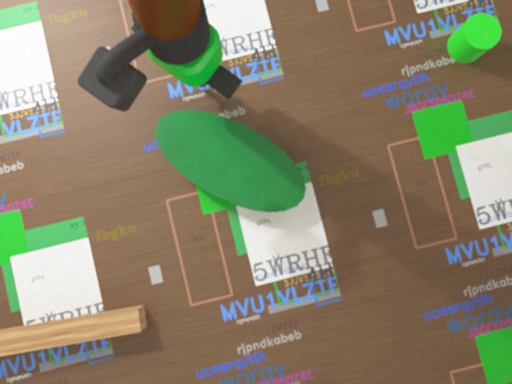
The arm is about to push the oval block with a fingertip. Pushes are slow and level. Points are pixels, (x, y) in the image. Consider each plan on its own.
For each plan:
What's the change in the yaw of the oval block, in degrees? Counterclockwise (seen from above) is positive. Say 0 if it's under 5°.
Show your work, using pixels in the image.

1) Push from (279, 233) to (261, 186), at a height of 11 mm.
Center of mass: (230, 161)
Looking along the push, its line passes 21 mm right of the center of mass.
Pushing on the right turns it counterclockwise.
Answer: 13

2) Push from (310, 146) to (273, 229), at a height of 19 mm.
Center of mass: (230, 161)
Looking along the push, its line passes 67 mm left of the center of mass.
Pushing on the left turns it clockwise.
Answer: -31

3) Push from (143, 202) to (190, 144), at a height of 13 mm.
Center of mass: (230, 161)
Looking along the push, its line passes 44 mm left of the center of mass.
Pushing on the left turns it clockwise.
Answer: -17
